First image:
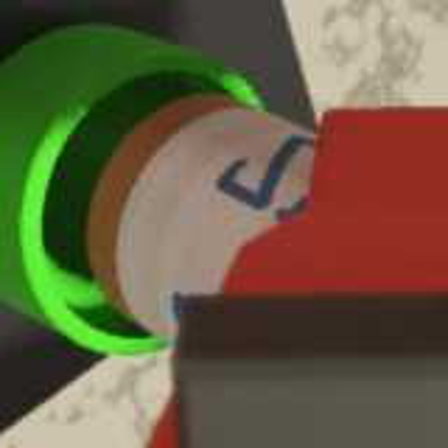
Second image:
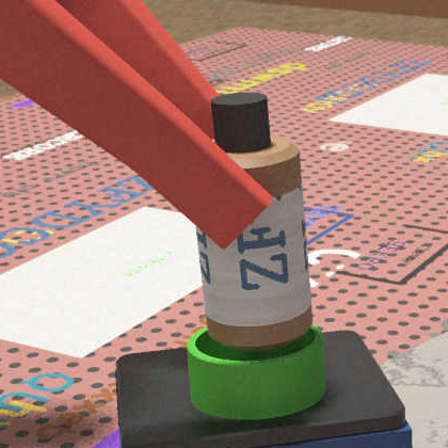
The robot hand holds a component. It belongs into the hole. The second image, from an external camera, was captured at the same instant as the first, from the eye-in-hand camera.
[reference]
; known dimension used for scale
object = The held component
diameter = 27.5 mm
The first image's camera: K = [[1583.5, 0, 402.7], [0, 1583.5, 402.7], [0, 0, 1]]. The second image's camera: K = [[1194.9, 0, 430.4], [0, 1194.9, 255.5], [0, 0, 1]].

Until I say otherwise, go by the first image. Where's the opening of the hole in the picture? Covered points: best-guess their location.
(160, 208)

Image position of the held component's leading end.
(181, 207)

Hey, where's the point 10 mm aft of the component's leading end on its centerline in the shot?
(235, 237)

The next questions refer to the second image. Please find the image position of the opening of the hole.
(255, 338)

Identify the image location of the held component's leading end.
(261, 331)

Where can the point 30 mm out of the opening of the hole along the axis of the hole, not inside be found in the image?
(248, 228)

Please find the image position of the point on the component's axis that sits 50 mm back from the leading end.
(243, 147)

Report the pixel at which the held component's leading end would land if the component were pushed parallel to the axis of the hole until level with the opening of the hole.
(261, 338)

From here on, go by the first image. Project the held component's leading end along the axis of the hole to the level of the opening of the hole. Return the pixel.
(171, 202)

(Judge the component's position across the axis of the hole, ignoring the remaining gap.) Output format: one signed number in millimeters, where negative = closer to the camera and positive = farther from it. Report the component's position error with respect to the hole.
1

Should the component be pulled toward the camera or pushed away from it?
pulled

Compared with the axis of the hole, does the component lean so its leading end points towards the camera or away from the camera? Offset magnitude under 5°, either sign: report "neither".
neither

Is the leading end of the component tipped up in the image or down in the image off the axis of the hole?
Up

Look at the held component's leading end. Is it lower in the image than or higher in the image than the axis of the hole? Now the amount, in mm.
Higher, 1 mm

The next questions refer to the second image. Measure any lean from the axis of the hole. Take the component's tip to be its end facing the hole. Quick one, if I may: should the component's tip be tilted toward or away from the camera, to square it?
Toward

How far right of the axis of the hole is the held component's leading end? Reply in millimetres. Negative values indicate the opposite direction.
2

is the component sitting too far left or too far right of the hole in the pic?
too far right
